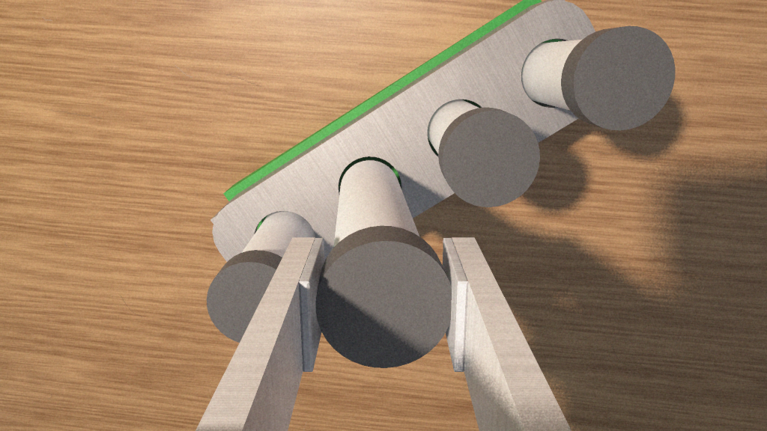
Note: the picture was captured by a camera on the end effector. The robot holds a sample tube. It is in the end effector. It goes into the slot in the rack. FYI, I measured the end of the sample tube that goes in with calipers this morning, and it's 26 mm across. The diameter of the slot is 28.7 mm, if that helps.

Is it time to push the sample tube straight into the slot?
Not yet. Tilt the sample tube's back end 2° to the left, pivoting on its tip. Then push it straight in.
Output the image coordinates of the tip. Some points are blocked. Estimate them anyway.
[369, 188]
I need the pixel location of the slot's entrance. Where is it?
[370, 187]
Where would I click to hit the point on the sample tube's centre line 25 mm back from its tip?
[371, 202]
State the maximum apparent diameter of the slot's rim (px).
63
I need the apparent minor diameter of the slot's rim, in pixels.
61
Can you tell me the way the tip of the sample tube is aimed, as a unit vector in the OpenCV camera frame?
[-0.05, -0.26, 0.96]
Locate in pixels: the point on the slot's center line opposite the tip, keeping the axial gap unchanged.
[369, 190]
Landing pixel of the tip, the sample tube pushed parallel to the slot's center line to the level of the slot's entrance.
[369, 186]
